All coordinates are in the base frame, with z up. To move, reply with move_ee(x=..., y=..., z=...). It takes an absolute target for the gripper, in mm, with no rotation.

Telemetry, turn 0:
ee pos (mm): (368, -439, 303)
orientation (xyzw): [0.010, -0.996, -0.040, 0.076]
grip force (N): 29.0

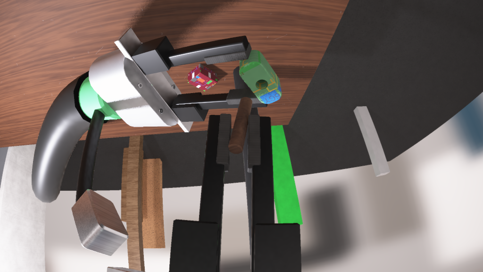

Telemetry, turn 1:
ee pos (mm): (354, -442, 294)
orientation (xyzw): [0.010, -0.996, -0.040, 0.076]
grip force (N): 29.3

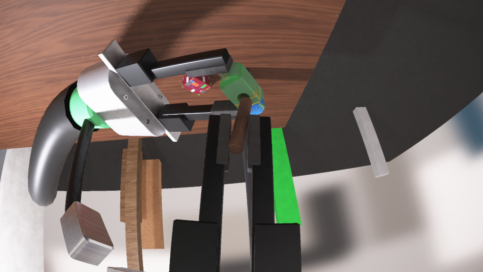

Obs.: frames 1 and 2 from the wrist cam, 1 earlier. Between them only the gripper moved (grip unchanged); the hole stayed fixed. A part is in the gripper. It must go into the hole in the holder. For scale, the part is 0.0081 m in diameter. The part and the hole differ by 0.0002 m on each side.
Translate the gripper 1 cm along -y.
move_ee(x=354, y=-452, z=294)
